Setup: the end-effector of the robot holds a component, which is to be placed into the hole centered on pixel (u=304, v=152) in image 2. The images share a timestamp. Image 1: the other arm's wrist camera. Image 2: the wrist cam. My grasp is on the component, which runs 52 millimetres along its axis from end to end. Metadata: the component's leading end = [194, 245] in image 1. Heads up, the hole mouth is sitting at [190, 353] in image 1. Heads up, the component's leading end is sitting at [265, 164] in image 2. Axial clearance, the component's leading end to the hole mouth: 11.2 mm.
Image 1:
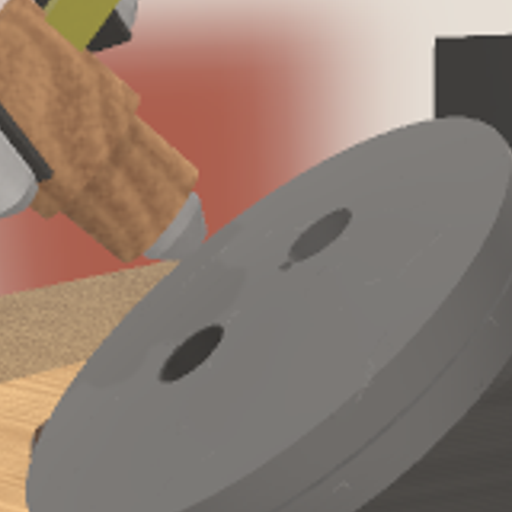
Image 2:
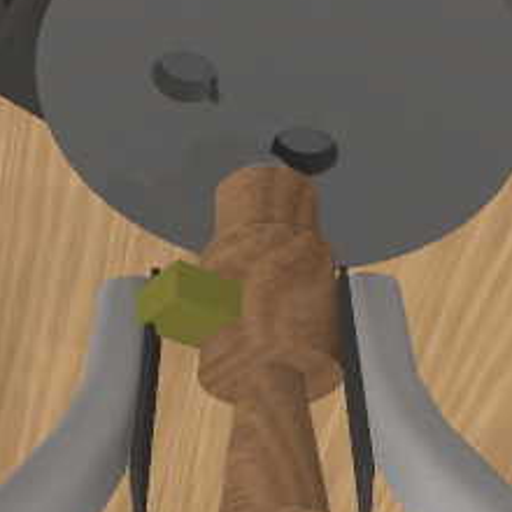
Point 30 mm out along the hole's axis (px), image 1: [35, 170]
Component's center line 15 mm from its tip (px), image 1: [99, 164]
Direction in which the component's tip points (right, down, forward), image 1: [0.73, 0.52, 0.44]
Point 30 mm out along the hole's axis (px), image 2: [288, 304]
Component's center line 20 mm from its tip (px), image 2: [268, 284]
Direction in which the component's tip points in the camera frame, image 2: [-0.01, -0.78, 0.63]
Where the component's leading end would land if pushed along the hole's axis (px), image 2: [273, 112]
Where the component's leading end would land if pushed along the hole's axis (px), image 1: [248, 312]
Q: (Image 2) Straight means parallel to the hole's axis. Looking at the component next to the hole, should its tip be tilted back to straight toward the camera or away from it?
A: Its tip should be tilted back away from the camera.
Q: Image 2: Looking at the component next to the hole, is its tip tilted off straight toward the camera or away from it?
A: Its tip is tilted off toward the camera.
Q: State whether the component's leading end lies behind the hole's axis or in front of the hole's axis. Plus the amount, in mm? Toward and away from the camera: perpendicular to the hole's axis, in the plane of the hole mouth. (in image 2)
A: 7.5 mm in front
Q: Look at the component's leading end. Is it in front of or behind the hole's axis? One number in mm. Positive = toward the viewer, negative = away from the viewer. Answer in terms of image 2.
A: 7.5
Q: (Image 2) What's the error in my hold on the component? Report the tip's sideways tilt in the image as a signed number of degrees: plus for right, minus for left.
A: -8°
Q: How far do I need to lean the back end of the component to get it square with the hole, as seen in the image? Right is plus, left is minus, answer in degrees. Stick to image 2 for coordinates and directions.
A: -8°
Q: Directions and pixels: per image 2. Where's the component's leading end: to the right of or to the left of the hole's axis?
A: Left
